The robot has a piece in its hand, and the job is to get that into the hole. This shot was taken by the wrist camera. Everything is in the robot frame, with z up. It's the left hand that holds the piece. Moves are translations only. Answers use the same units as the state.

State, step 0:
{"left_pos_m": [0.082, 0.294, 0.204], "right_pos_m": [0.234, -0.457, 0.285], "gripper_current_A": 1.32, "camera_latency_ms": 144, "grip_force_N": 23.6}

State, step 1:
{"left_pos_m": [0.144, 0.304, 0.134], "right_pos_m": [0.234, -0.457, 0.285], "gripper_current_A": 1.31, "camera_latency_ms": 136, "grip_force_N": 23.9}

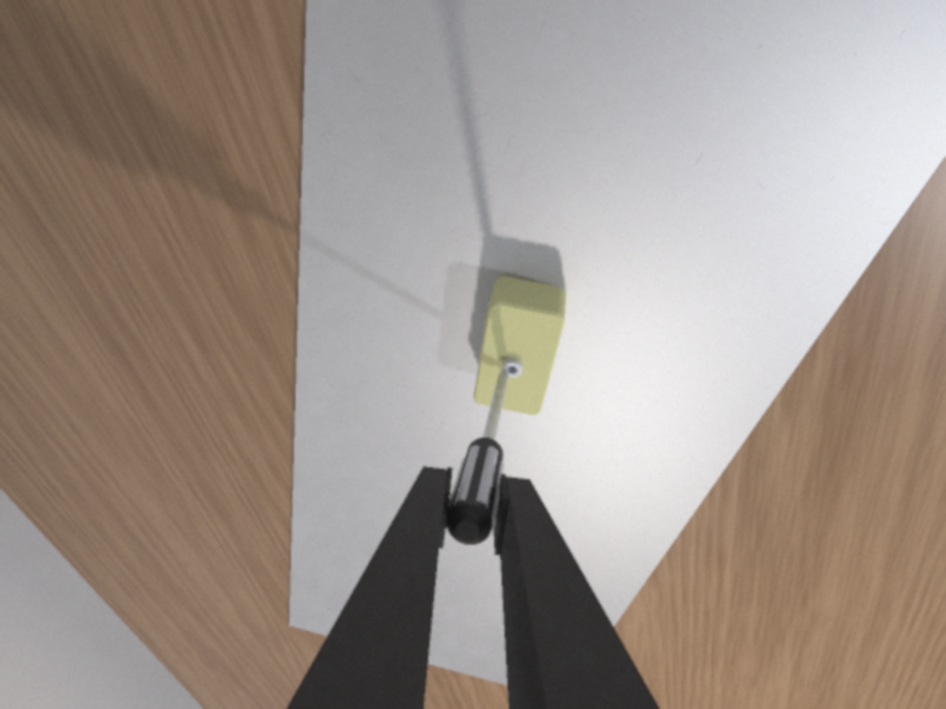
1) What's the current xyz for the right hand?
[0.234, -0.457, 0.285]

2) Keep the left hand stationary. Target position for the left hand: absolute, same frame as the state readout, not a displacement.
[0.144, 0.304, 0.134]

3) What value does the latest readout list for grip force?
23.9 N

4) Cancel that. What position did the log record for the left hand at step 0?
[0.082, 0.294, 0.204]
